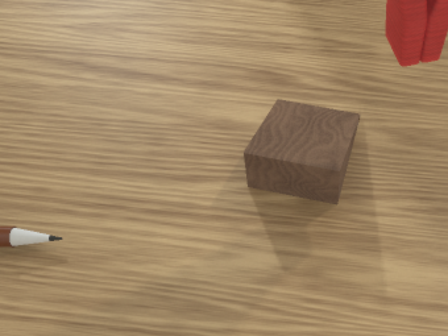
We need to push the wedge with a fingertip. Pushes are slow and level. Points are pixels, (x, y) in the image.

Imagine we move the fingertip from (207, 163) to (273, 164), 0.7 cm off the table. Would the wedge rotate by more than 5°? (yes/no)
yes
